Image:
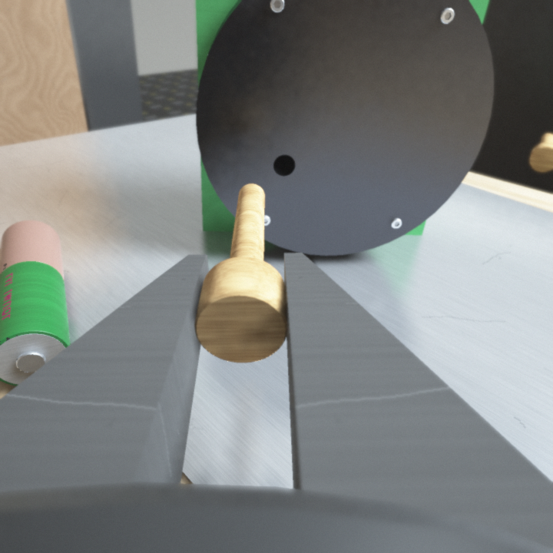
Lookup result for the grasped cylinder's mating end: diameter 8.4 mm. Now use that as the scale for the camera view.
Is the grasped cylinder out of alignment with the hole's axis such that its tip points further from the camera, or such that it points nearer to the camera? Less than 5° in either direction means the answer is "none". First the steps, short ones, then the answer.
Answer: Tip at (251, 195)
50 mm back along its center line: (244, 283)
If it were straight, that would be at (258, 283)
The difference has a component of 2.8 px nearer to the camera
At about 3.56 px/mm, that's 2.8 / 3.56 = 0.8 mm
Its tail end leans asin(0.8 / 50) = 1° that way, so its tip points further from the camera
So: none
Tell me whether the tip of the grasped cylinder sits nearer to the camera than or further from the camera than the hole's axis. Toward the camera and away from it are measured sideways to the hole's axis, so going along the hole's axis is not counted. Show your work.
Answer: Tip at (251, 195), hole at (284, 165)
Gap along the axis ≈ 31.1 mm
Pushed straight in, it lands at (249, 162)
Its miss has a component of 9.5 px nearer to the camera
Scale that way ≈ 2.51 px/mm
Offset = 9.5 / 2.51 = 3.8 mm
So: nearer
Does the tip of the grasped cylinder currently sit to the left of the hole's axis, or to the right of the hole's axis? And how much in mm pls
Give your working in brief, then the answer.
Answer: Tip at (251, 195), hole at (284, 165)
Gap along the axis ≈ 31.1 mm
Pushed straight in, it lands at (249, 162)
Its miss has a component of 34.1 px to the left
Scale that way ≈ 2.59 px/mm
Offset = 34.1 / 2.59 = 13.2 mm
So: 13.2 mm left
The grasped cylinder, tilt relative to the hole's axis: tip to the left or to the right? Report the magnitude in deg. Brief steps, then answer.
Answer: Tip at (251, 195)
50 mm back along its center line: (244, 283)
If it were straight, that would be at (258, 283)
The difference has a component of 13.4 px to the left
At about 4.32 px/mm, that's 13.4 / 4.32 = 3.1 mm
Its tail end leans asin(3.1 / 50) = 4° that way, so its tip points to the right
So: 4° right
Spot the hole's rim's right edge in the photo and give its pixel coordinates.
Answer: (295, 163)
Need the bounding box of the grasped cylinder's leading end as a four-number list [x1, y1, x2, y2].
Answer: [240, 185, 262, 205]
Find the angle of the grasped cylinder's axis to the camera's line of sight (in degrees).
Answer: 24
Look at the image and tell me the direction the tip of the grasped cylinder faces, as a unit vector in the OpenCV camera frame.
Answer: [-0.01, -0.56, 0.83]
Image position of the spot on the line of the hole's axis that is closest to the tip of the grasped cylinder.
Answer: (293, 198)
